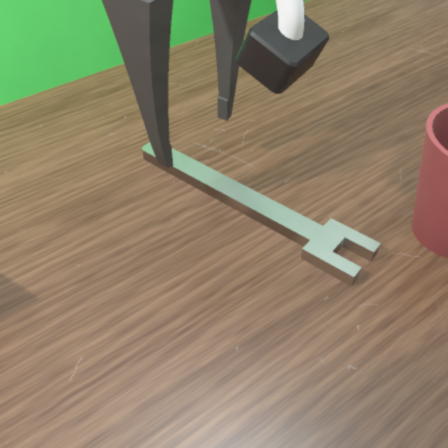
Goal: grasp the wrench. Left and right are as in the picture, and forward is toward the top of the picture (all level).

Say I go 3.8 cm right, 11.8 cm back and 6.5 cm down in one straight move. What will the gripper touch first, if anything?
The wrench
